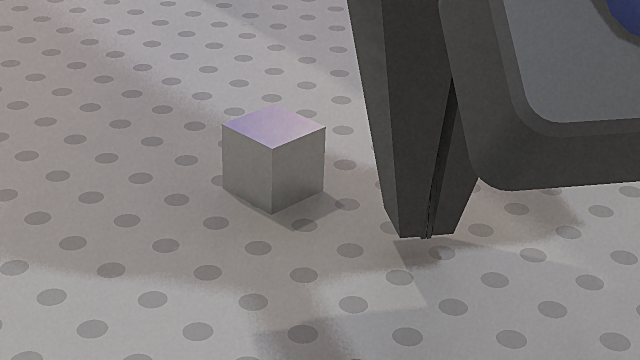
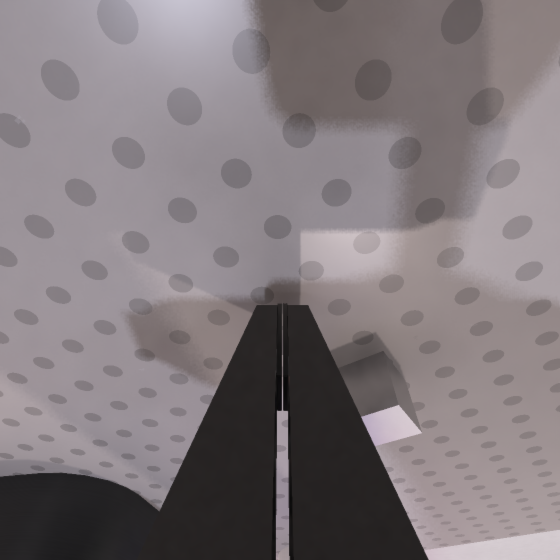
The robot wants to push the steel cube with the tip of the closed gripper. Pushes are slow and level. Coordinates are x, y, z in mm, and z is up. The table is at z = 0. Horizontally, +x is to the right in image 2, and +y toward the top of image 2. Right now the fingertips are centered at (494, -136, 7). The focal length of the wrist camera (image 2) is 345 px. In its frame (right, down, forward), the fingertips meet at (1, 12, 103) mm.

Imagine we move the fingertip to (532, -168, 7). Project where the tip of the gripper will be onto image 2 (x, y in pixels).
(387, 383)

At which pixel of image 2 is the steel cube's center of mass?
(374, 400)

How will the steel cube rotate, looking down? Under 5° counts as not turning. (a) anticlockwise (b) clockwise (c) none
b
